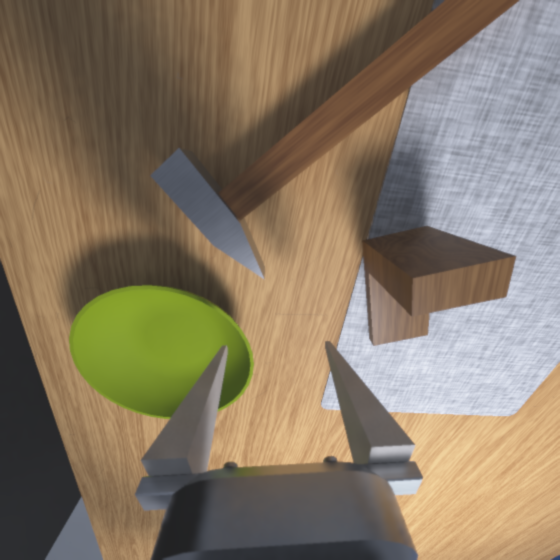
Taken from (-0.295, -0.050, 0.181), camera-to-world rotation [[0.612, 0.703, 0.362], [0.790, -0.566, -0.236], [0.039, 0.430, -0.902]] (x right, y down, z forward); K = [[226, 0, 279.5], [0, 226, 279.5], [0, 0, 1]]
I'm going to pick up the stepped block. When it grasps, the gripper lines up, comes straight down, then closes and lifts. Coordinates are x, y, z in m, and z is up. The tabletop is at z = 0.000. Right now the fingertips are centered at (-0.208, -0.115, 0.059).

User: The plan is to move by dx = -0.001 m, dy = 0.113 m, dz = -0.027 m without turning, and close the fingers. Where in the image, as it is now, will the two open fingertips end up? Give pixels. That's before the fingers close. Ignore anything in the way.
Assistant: (355, 237) and (453, 234)

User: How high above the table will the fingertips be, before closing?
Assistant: 0.032 m

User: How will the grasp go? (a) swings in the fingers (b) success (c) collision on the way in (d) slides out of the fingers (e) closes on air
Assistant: c

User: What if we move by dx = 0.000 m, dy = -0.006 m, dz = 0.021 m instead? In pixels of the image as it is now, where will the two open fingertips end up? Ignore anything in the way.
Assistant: (214, 377) and (324, 372)

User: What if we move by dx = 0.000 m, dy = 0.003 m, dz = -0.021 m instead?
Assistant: (234, 326) and (322, 323)

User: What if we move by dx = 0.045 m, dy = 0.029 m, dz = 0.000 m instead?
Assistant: (299, 364) and (390, 360)
